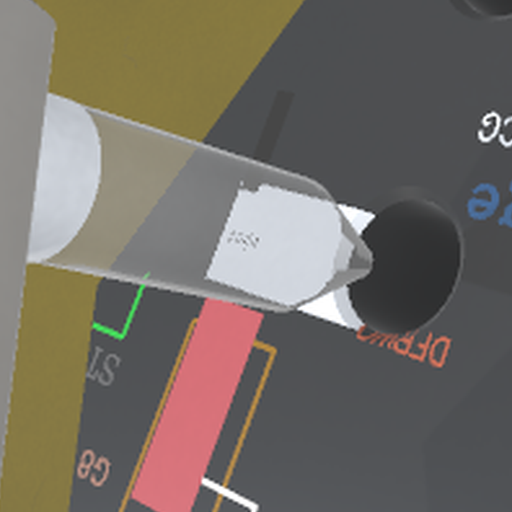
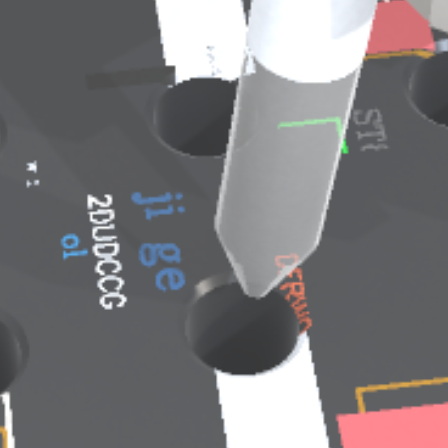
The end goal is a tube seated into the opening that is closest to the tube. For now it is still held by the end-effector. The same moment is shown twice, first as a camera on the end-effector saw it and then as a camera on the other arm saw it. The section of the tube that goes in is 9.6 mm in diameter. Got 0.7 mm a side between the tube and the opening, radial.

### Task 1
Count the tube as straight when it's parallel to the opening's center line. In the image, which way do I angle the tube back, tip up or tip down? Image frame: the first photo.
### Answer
Tip down
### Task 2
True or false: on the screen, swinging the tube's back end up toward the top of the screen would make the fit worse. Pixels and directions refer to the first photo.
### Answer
False
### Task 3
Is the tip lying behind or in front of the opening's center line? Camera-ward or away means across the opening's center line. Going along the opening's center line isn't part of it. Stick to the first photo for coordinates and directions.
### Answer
In front
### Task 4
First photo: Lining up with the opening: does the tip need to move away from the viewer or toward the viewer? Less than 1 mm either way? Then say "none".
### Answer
none
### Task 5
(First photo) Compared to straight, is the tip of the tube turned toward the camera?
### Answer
No
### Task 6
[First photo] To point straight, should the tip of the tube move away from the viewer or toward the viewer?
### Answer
toward
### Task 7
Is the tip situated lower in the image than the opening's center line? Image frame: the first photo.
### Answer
Yes
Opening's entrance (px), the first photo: [395, 262]
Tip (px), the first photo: [360, 262]
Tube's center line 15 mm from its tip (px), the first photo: [226, 227]
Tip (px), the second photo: [255, 288]
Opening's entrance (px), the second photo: [242, 323]
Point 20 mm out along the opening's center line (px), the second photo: [247, 190]
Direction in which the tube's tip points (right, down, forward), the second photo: [-0.07, 0.58, 0.81]
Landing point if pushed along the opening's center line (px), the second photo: [254, 316]
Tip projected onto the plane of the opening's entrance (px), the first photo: [396, 279]
